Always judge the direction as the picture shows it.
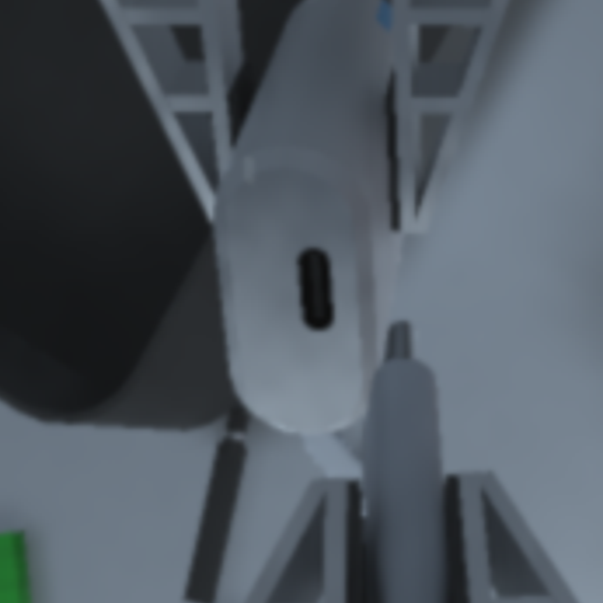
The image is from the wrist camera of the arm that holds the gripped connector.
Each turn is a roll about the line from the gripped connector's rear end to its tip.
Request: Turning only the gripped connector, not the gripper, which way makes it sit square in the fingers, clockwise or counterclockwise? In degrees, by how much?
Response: counterclockwise, 10°

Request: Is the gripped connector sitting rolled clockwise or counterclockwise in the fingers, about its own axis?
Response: clockwise

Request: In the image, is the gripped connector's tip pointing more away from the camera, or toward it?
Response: away
